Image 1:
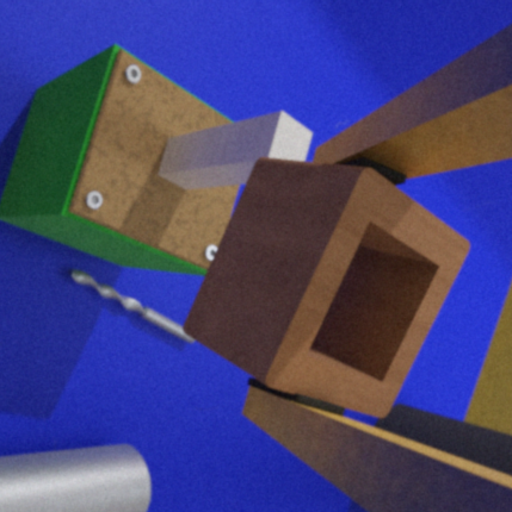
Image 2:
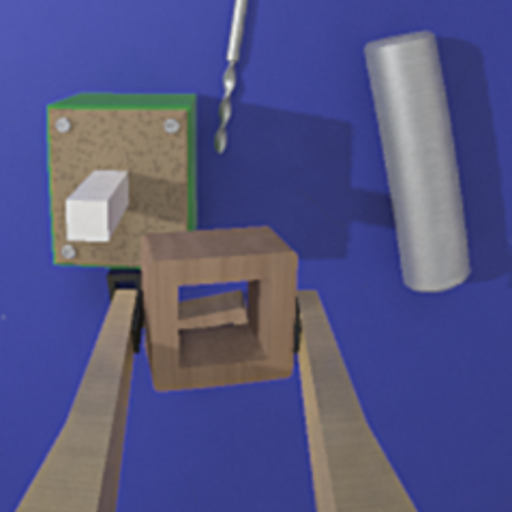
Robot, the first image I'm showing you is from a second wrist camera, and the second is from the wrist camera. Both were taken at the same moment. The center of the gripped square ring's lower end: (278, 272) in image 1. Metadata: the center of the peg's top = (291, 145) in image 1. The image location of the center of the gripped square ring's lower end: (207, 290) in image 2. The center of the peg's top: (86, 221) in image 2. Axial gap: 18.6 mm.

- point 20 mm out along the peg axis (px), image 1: (369, 132)
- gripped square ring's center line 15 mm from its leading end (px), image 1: (343, 296)
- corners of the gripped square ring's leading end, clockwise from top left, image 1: (258, 153), (365, 221), (295, 369), (178, 332)
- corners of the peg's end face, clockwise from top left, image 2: (65, 200), (106, 201), (108, 241), (67, 239)
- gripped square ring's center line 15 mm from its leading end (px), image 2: (219, 313)
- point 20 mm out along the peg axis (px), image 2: (71, 242)
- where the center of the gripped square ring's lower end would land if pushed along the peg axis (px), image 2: (208, 266)
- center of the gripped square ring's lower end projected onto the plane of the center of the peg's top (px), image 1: (212, 266)
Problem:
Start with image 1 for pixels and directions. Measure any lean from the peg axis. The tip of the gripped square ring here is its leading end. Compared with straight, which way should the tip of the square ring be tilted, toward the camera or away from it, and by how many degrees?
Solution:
Toward the camera, 5°
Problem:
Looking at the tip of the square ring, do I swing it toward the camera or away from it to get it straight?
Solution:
Toward
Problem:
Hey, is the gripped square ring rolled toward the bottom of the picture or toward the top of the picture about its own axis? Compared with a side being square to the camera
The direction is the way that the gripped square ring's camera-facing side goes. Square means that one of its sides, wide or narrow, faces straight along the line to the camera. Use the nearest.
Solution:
up
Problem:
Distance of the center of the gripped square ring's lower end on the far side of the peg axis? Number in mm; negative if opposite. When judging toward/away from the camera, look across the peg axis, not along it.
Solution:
-26
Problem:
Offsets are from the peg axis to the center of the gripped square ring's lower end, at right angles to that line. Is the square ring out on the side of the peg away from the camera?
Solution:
No
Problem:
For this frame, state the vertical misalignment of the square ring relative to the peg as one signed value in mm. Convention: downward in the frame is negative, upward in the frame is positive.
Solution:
-27 mm
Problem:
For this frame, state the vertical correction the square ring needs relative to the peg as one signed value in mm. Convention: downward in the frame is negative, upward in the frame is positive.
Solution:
+27 mm
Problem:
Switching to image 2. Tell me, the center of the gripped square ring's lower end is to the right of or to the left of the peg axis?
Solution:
right
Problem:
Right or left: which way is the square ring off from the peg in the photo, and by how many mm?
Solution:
Right, 38 mm
